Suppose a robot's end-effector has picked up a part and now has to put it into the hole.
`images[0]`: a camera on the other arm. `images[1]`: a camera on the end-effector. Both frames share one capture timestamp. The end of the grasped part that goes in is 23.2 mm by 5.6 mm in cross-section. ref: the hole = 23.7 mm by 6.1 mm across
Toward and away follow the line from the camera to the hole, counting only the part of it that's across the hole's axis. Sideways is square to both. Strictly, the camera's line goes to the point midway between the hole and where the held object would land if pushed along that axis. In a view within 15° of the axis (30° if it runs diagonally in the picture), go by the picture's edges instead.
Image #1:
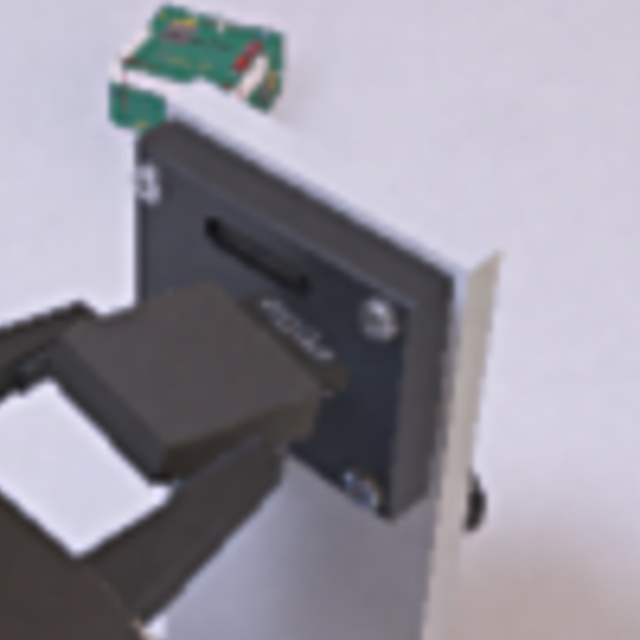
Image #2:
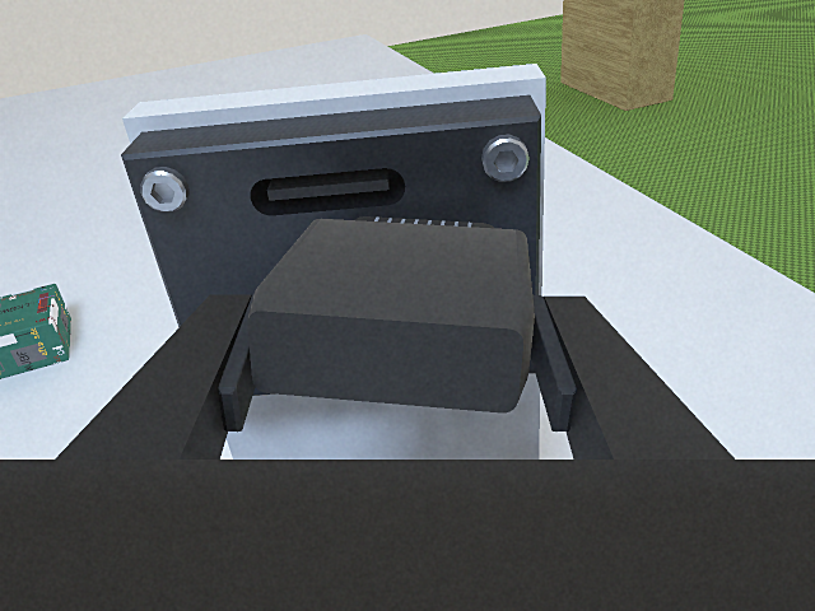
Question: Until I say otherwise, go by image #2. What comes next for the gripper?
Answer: Tilt the part's back end 9° right and 8° to the far side, pivoting on its tip. Roll it 6° counterclockwise, as seen from its back end. Shift the part 15 mm left and 5 mm to the near side. Then push it straight in.
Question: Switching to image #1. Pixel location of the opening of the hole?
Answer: [256, 257]
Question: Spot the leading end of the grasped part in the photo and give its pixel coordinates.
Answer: [302, 339]
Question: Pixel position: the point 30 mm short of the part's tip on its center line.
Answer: [156, 392]
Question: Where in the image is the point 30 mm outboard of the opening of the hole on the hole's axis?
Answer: [122, 341]
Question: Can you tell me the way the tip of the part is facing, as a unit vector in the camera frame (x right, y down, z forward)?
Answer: [0.73, -0.24, 0.64]
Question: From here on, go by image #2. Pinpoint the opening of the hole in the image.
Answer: [327, 192]
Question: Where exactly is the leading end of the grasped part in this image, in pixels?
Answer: [423, 236]
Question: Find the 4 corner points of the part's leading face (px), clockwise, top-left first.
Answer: [349, 215], [500, 223], [497, 258], [350, 249]
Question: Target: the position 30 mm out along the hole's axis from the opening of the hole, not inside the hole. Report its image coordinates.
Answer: [305, 299]
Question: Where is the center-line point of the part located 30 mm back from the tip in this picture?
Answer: [396, 320]
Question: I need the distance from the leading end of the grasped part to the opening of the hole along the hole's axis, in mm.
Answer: 3 mm
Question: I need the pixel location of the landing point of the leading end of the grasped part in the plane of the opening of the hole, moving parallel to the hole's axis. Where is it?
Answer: [422, 226]
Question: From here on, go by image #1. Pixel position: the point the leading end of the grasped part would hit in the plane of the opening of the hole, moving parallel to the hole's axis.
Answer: [317, 330]
